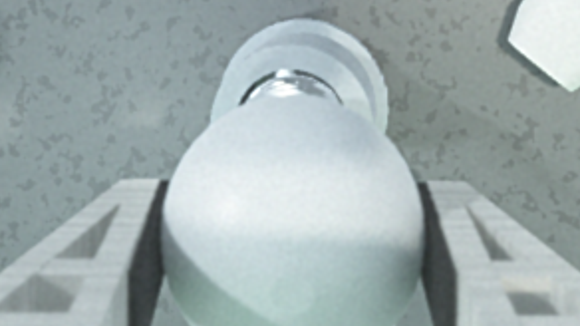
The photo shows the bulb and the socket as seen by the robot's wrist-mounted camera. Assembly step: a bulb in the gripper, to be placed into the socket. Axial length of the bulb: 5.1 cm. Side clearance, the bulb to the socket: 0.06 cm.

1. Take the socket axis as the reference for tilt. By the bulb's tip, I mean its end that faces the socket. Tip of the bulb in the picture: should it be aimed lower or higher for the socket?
lower
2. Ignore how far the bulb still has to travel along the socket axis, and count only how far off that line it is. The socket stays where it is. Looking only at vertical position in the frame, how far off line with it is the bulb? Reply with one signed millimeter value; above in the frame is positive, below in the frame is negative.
+1.1 mm
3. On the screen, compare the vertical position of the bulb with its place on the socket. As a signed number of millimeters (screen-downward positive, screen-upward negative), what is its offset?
-1.1 mm
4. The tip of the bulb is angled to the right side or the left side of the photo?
It is angled to the left side.
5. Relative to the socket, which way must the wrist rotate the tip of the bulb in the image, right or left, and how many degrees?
Right, 6 degrees
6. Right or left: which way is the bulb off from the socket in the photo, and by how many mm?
Right, 0.8 mm
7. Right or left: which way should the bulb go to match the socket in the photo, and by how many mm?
Left, 0.8 mm
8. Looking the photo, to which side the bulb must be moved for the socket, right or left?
Left
